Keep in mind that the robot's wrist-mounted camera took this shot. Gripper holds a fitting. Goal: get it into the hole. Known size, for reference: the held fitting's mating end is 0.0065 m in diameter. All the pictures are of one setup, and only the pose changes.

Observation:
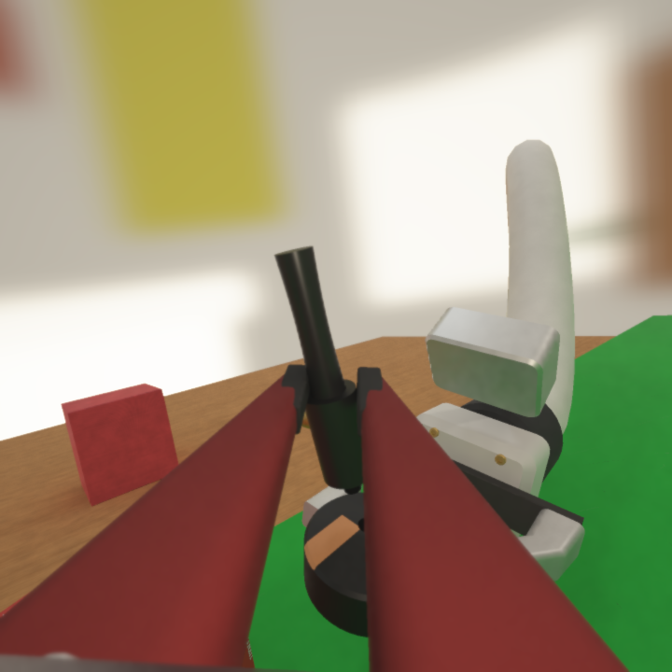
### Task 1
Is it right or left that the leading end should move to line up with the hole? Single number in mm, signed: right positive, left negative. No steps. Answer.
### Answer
+6.1
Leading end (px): (352, 488)
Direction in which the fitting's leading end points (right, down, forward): [0.21, 0.93, 0.31]

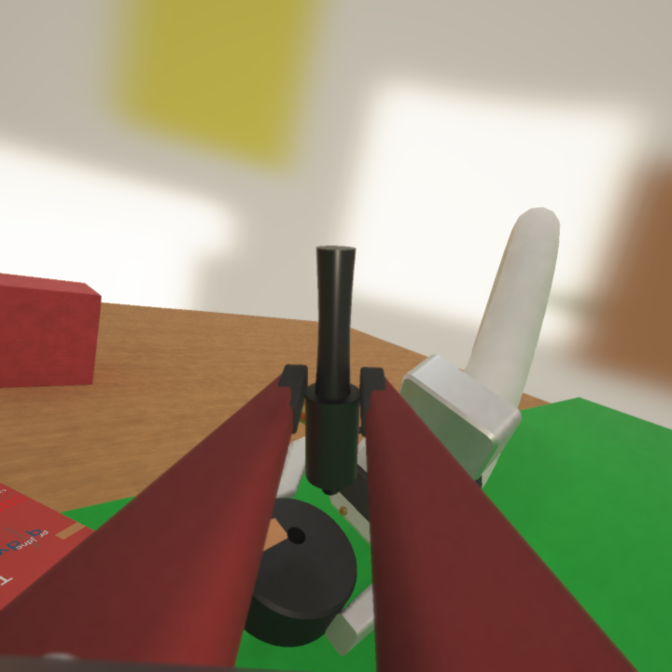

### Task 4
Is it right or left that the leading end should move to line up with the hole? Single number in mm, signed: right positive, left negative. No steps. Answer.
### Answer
-3.3
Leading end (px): (330, 489)
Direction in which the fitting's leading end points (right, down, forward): [-0.03, 0.94, 0.34]

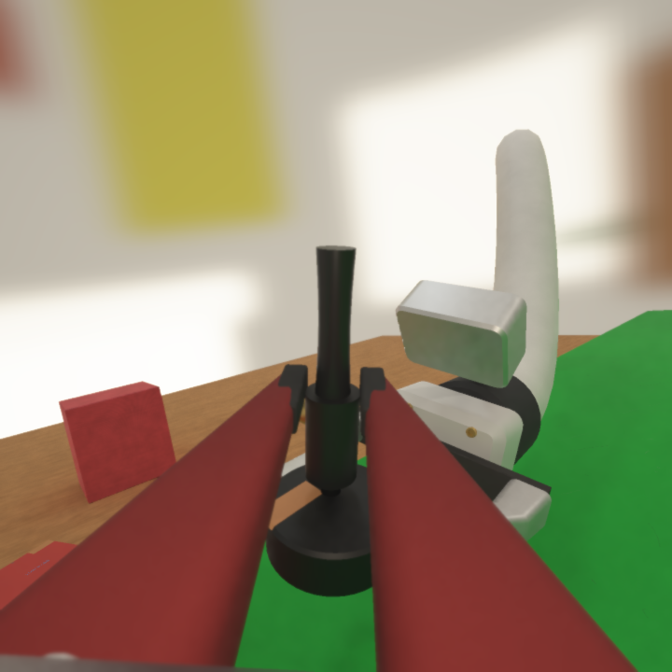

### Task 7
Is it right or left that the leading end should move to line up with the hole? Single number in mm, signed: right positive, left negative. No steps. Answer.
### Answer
0.0

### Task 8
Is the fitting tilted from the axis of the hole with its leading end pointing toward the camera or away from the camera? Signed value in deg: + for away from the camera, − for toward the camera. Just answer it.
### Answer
0.0
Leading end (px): (330, 489)
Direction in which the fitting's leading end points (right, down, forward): [-0.03, 0.94, 0.34]

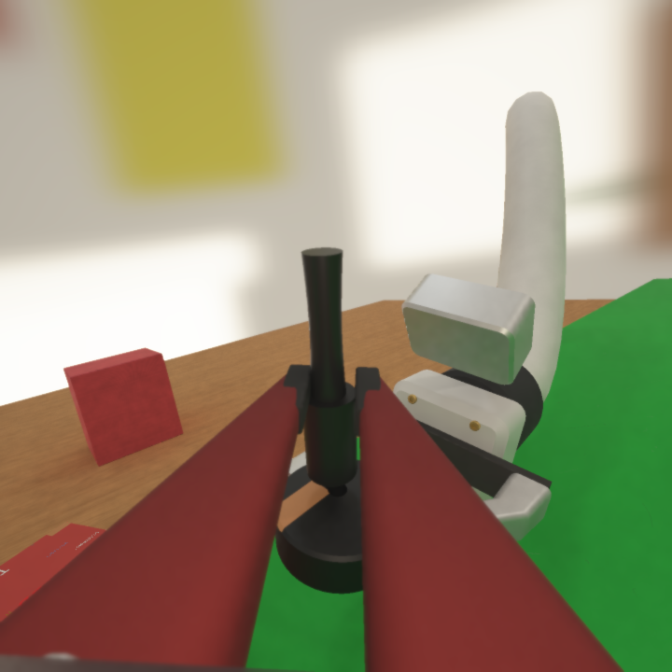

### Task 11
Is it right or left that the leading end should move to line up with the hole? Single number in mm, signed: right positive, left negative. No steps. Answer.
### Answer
+1.8

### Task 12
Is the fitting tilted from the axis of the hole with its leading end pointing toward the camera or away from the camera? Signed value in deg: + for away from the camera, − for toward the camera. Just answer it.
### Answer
-0.3
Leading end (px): (332, 483)
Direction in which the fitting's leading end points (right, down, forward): [0.03, 0.91, 0.42]
